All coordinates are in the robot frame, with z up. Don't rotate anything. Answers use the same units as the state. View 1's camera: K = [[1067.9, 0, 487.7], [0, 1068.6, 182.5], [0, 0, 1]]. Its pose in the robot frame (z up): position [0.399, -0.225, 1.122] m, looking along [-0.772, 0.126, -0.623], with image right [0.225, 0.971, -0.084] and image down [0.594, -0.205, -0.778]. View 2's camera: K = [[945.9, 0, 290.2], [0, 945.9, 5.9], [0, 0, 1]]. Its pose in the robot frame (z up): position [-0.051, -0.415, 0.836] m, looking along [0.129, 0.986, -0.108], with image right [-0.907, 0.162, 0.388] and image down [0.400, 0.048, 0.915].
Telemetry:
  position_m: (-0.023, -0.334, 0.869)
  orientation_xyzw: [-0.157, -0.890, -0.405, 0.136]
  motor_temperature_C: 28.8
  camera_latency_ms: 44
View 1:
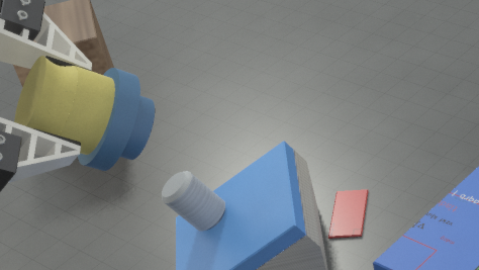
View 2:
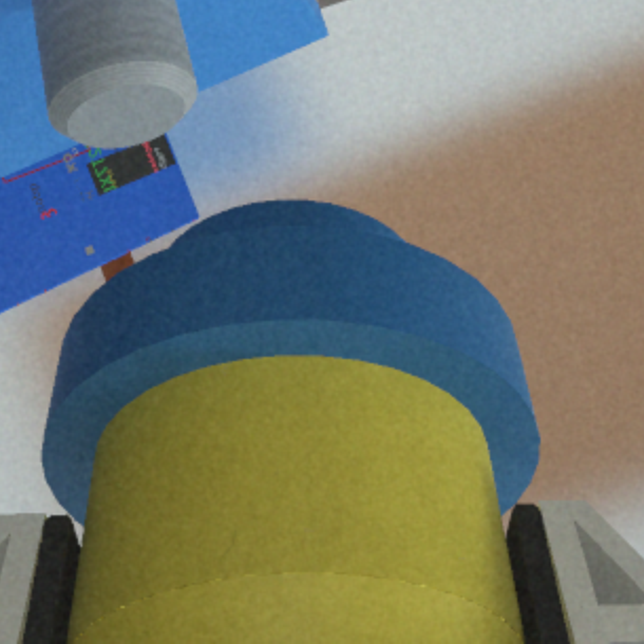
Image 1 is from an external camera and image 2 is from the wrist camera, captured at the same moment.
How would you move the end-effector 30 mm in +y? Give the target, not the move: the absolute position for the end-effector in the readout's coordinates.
(-0.023, -0.304, 0.869)
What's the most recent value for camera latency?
44 ms
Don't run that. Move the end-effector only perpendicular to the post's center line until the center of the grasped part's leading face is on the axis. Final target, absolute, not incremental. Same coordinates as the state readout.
(-0.010, -0.338, 0.867)
